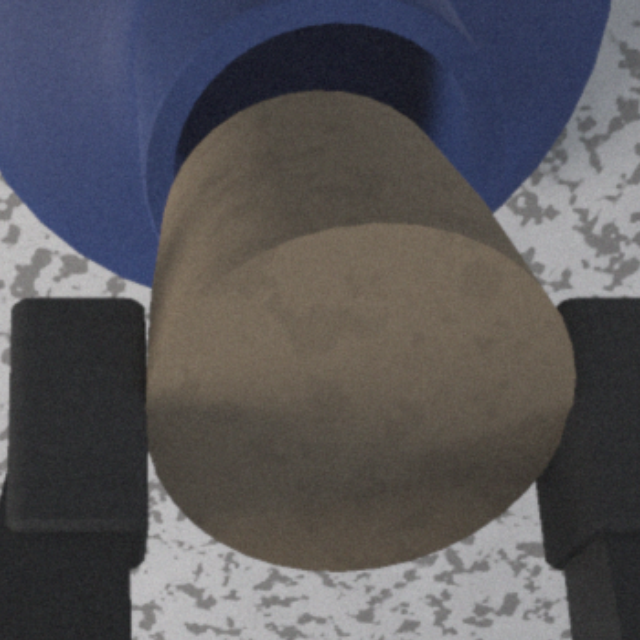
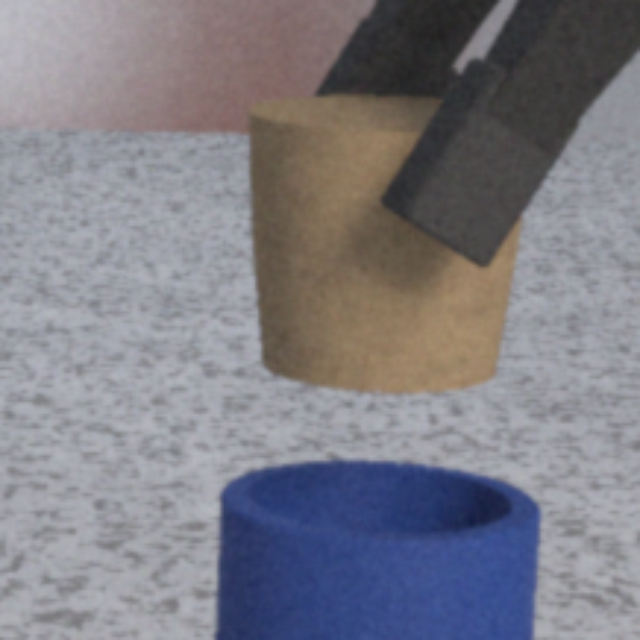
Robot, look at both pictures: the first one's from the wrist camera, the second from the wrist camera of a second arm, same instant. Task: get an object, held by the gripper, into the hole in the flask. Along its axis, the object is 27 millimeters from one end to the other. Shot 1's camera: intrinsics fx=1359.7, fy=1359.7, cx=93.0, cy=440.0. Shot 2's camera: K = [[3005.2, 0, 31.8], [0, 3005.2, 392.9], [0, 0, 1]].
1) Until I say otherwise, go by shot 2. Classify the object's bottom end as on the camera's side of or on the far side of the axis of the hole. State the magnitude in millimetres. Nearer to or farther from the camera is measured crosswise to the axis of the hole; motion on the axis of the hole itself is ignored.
Camera's side, 4.2 mm
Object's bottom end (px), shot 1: (306, 228)
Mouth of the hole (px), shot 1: (323, 170)
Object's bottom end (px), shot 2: (378, 367)
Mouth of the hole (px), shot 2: (380, 498)
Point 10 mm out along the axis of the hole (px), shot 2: (384, 409)
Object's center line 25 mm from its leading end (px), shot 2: (389, 134)
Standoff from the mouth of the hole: 15.5 mm
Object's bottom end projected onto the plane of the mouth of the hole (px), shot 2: (371, 507)
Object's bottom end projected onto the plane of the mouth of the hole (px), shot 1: (286, 150)
